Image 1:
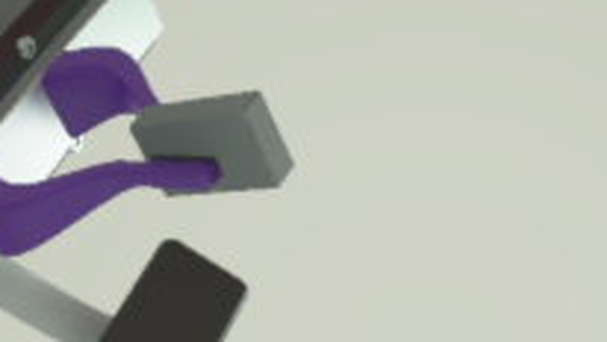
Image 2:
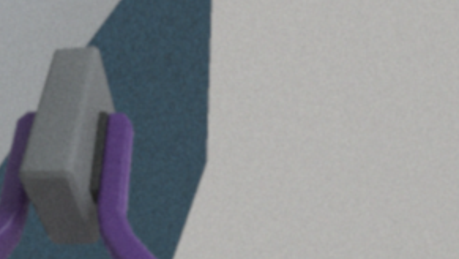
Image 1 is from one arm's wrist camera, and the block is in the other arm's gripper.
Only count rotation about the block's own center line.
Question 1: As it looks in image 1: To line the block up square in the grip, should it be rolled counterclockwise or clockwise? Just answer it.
Counterclockwise

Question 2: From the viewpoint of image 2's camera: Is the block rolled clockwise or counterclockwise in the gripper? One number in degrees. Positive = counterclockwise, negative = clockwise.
5
